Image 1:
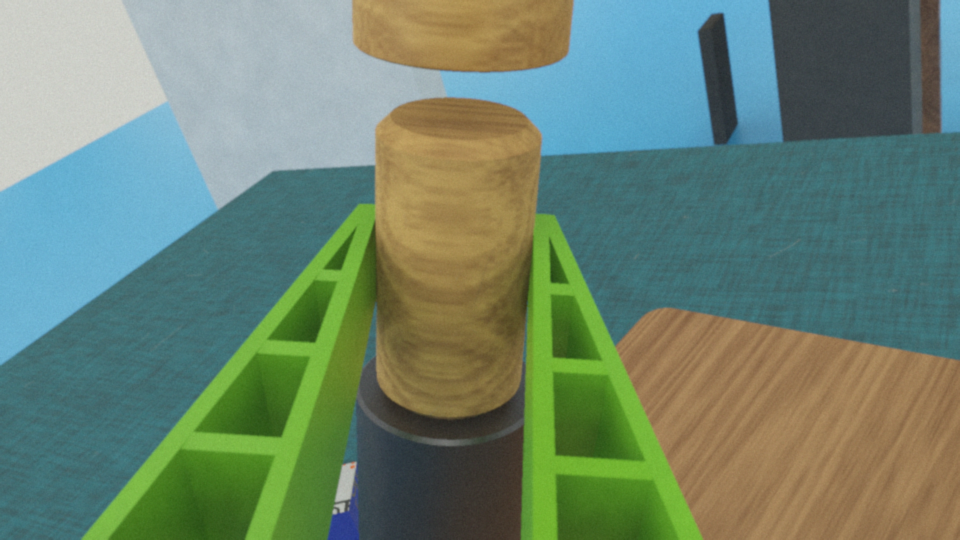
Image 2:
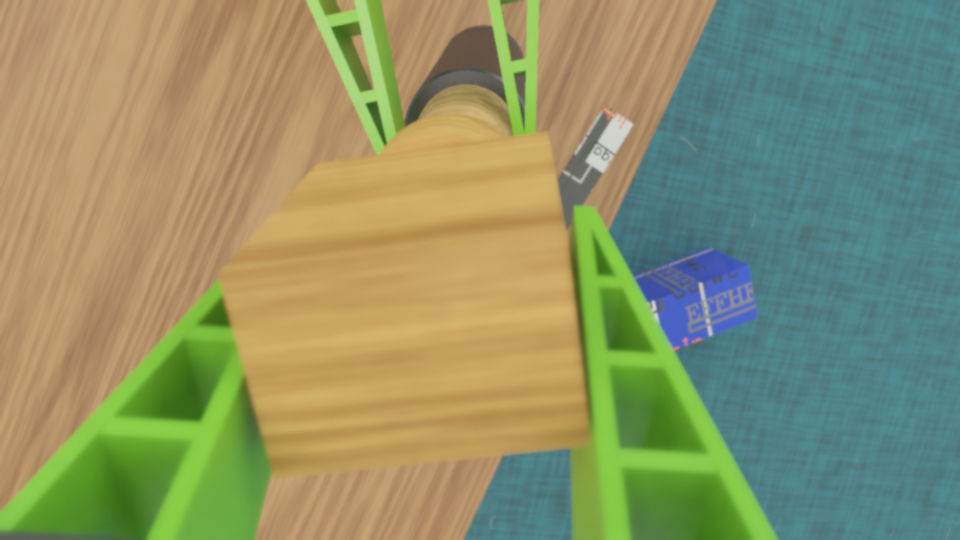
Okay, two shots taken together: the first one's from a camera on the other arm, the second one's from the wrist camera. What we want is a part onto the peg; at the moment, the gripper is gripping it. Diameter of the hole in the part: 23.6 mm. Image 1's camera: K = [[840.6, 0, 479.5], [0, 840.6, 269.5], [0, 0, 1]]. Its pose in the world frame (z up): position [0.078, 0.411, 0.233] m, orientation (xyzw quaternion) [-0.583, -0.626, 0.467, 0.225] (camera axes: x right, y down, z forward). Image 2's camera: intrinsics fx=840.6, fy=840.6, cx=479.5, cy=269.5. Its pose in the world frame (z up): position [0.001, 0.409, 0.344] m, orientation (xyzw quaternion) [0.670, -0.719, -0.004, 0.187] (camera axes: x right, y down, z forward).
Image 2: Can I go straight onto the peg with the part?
Yes. It's lined up and straight, so push it straight on.
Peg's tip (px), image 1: (459, 117)
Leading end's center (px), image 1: (461, 45)
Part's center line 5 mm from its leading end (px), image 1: (462, 5)
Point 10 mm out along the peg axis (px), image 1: (462, 41)
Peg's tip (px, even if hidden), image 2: (455, 182)
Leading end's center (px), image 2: (451, 195)
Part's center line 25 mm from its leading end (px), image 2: (439, 244)
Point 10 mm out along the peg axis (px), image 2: (451, 198)
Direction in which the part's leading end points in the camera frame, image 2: [0.04, -0.36, 0.93]
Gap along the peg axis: 9.6 mm
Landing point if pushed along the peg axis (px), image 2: (455, 180)
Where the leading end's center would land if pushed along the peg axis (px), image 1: (458, 117)
